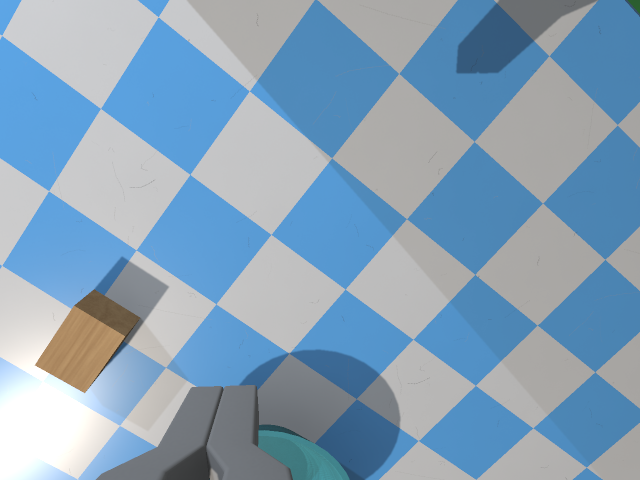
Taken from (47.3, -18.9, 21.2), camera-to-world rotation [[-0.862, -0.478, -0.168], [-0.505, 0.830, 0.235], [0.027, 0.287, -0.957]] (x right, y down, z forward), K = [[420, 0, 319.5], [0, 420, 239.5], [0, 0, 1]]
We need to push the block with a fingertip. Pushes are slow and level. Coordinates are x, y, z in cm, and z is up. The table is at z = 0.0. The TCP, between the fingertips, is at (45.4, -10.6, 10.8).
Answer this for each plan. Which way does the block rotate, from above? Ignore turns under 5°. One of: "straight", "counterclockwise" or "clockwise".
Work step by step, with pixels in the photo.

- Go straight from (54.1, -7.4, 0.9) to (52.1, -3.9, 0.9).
Center of mass: (89, 340)
Path: (75, 250) to (86, 322)
The line of the push goes through the center of mass.
That leaves almost no lever to turn it.
Answer: straight
